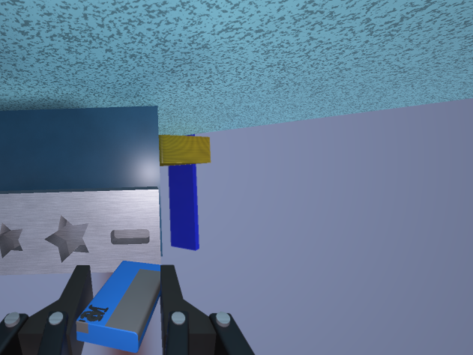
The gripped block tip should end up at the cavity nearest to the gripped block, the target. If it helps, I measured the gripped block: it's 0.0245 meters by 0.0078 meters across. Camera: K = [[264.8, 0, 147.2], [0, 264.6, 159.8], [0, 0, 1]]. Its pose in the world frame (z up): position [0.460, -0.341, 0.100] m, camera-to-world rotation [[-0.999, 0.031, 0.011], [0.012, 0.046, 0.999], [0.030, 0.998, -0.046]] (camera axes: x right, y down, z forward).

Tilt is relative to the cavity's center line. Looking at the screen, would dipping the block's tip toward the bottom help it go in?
Yes

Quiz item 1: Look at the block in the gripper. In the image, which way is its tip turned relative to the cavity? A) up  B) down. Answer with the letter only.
A

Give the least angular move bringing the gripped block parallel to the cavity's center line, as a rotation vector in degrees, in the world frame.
[9, 0, -16]

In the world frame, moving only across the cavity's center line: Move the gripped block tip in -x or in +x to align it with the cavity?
+x

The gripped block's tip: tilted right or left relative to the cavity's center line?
Right

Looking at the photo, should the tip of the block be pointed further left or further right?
It should be pointed further left.

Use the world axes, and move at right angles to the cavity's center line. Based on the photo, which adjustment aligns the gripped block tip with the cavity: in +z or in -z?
-z

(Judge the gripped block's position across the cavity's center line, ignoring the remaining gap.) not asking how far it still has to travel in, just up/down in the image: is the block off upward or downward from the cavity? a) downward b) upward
a

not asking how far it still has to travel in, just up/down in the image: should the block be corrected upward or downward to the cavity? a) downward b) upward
b

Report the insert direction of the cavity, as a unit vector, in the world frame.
[0.00, 1.00, 0.00]

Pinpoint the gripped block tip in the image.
(144, 269)

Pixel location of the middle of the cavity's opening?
(130, 236)

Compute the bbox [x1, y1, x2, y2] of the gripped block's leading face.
[121, 260, 167, 279]

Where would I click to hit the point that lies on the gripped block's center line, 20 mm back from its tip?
(130, 292)

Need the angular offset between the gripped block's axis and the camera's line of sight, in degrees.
34

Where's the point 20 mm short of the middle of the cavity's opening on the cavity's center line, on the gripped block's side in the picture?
(127, 244)

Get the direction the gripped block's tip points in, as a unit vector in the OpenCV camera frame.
[0.28, -0.11, 0.95]

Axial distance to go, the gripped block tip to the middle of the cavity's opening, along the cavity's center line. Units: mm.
Can't tell exactly from nearly end-on: probably 27 to 47 mm. A side view would help.

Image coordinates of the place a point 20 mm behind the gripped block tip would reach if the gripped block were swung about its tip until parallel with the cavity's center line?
(142, 286)

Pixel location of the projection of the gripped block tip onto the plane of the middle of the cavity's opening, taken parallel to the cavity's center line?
(145, 246)
